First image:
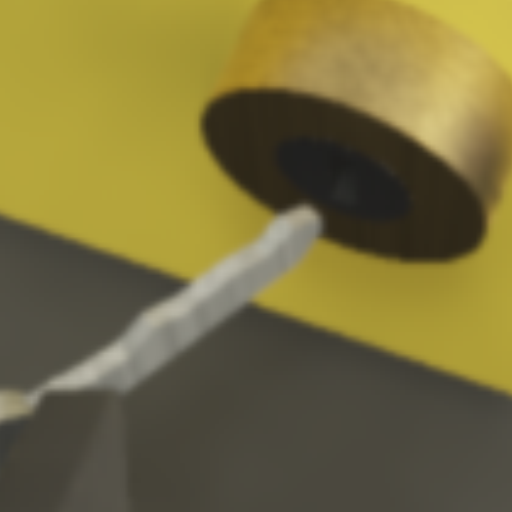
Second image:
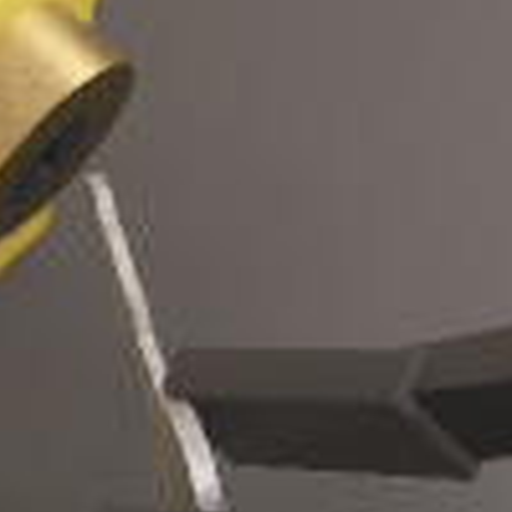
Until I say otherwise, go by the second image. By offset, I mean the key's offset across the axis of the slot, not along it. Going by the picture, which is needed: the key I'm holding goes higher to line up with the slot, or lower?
lower
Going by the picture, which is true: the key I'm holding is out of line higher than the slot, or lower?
higher
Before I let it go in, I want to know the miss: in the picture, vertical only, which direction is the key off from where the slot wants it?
Up
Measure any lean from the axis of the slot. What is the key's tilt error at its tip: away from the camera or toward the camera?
The tip is off by 12° away from the camera.
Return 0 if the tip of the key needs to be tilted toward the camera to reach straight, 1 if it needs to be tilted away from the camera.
0
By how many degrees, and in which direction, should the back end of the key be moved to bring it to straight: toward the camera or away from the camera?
12°, away from the camera
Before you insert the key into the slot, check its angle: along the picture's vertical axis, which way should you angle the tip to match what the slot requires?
Down
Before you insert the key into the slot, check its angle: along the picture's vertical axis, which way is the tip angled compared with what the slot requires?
Up
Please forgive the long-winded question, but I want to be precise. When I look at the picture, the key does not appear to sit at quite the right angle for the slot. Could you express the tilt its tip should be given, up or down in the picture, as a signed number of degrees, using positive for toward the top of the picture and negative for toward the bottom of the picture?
-27°
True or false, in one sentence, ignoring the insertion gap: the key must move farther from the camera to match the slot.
True, it must move farther from the camera.
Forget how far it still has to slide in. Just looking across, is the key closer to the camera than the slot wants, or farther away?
closer
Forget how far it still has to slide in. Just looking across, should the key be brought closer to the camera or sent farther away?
farther away
